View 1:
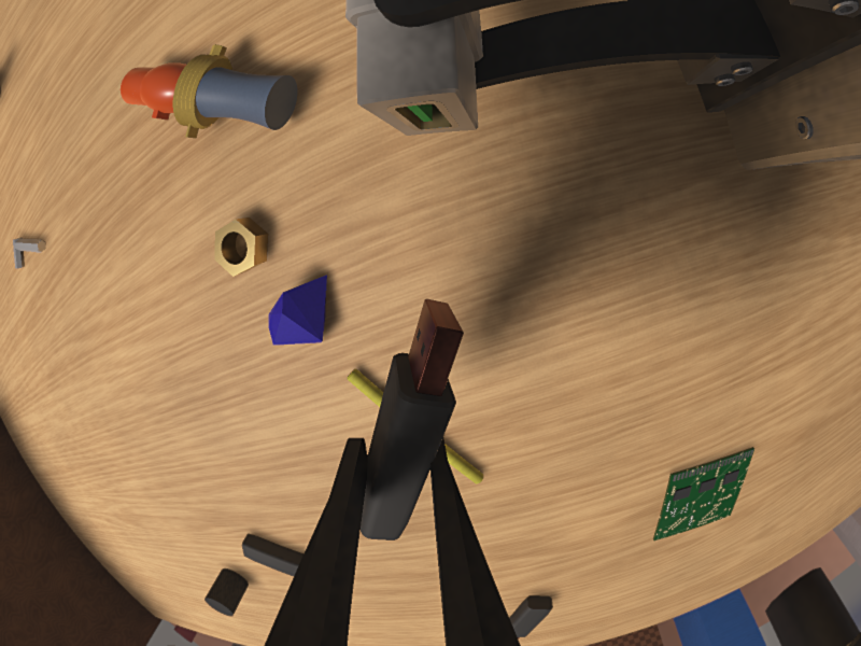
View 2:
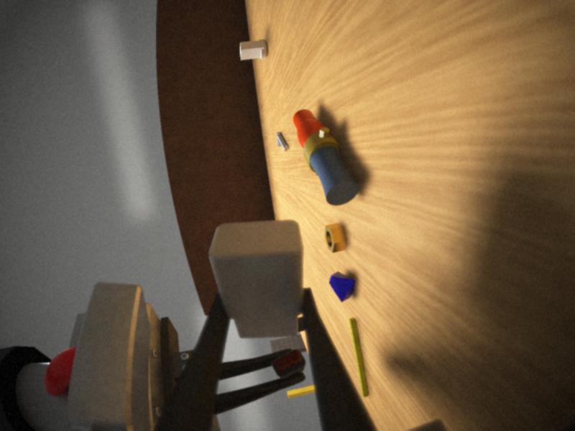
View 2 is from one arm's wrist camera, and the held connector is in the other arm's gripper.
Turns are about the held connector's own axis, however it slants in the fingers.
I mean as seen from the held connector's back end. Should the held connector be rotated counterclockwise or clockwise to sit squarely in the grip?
Counterclockwise

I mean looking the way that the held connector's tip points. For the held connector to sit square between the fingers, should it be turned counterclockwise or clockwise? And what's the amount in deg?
6° counterclockwise

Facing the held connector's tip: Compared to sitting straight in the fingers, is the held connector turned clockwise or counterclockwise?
Counterclockwise
